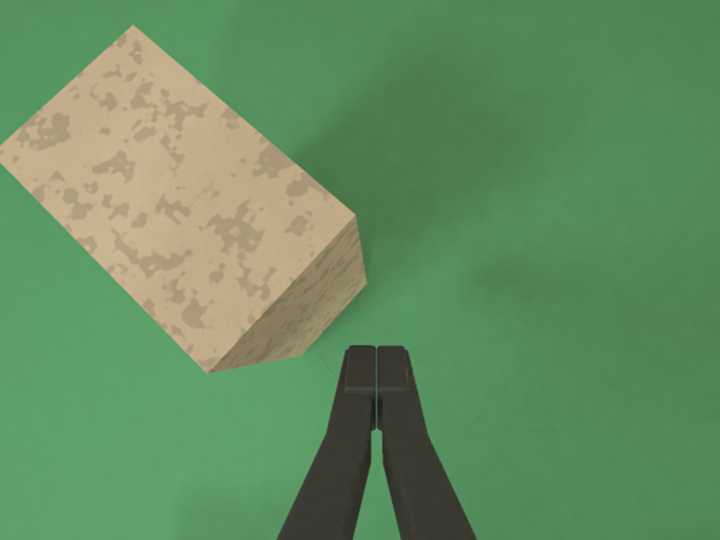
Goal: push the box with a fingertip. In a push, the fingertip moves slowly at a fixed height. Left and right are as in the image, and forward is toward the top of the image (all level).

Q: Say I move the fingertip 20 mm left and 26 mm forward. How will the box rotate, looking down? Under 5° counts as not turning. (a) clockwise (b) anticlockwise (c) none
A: b

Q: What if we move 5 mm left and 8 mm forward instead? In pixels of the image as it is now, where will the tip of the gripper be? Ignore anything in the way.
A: [356, 333]
